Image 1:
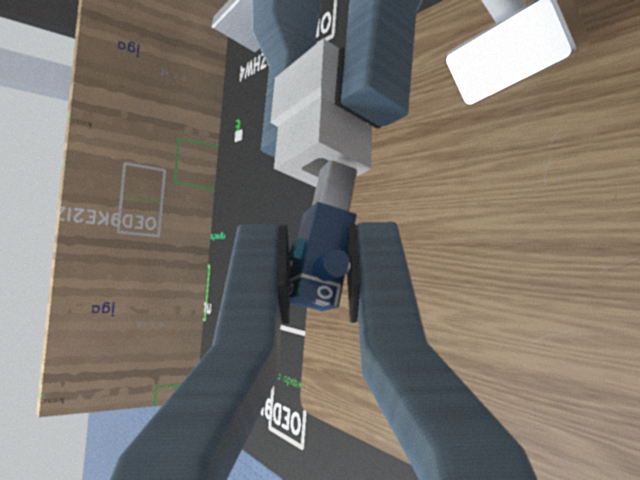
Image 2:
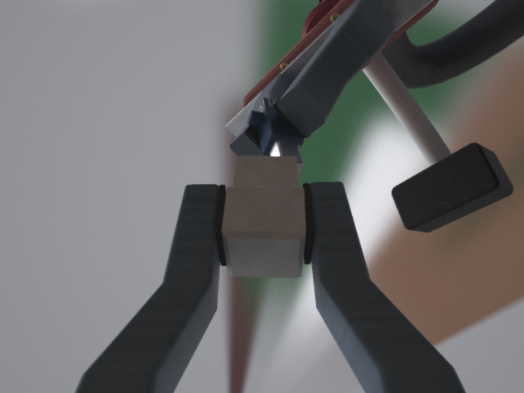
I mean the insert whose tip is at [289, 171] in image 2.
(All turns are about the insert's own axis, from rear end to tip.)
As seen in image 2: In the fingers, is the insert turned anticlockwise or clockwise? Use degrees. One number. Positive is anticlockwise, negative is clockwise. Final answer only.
20

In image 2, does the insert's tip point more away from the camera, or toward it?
Toward
